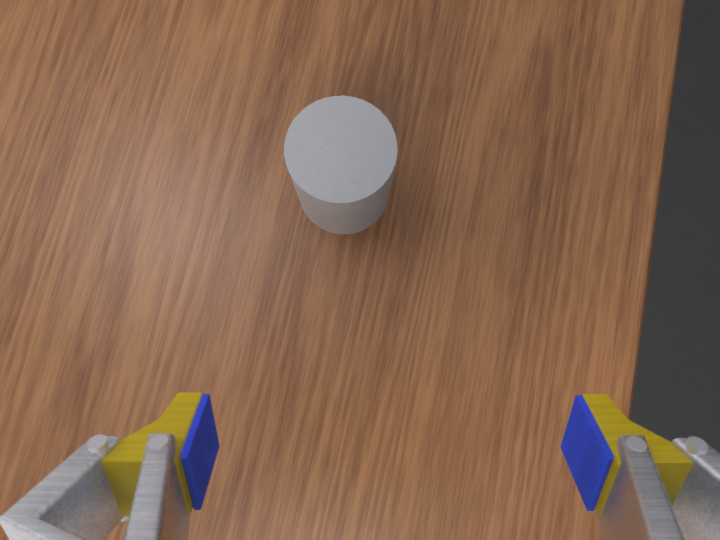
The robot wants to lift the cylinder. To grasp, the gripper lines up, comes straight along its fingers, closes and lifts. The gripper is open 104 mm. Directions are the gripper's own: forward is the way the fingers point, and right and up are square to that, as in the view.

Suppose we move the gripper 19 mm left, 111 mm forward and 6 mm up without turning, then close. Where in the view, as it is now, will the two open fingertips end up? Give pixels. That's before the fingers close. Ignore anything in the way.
(230, 233) and (448, 234)

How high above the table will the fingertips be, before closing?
27 mm

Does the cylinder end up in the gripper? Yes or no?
No
